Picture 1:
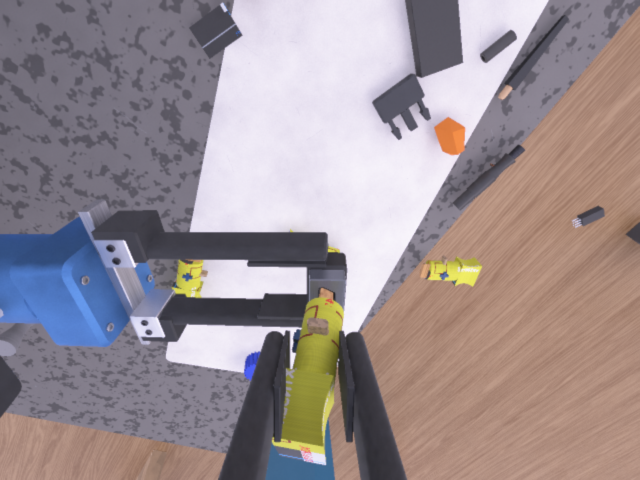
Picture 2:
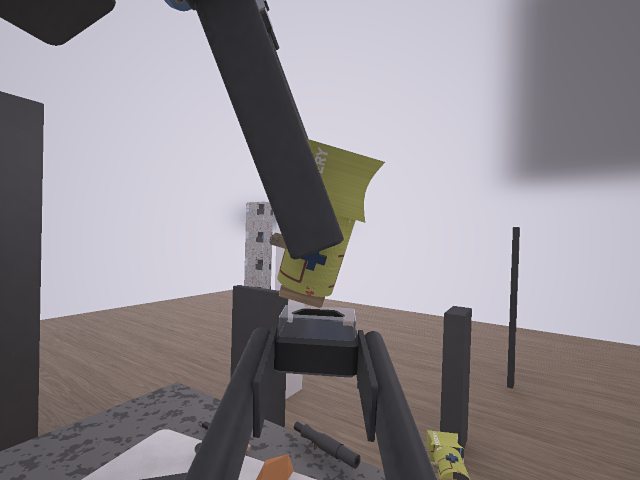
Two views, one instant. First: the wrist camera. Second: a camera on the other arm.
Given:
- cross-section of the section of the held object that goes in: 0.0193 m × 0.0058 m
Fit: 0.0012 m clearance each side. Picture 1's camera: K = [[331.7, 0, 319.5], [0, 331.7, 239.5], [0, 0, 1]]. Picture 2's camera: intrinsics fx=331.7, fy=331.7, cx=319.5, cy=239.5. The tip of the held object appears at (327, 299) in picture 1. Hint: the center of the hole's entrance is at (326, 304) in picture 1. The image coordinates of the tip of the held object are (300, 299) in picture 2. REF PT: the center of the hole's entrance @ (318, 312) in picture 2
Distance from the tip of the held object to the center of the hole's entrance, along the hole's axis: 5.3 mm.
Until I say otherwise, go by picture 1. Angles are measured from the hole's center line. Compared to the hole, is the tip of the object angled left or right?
Right.

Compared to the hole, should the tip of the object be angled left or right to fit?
Left.

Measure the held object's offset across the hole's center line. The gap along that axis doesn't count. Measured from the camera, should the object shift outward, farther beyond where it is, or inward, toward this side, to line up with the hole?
Outward

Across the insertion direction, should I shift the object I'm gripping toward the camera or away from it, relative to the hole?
I should shift it away from the camera.

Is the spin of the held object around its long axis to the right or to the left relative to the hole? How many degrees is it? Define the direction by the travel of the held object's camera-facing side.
2.0° left

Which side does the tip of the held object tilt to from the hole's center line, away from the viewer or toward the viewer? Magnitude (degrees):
14.1° toward

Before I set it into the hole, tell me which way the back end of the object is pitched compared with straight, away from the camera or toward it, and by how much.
Away from the camera by 14.1°
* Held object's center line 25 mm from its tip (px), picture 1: (318, 346)
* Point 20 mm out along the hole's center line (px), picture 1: (327, 333)
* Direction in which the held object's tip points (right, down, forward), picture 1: [0.17, -0.72, 0.67]
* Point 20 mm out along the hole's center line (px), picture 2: (320, 267)
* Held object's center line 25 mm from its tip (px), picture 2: (316, 246)
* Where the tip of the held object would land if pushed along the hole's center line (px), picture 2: (300, 311)
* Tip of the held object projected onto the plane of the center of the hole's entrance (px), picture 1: (327, 292)

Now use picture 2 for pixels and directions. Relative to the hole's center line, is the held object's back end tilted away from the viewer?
No
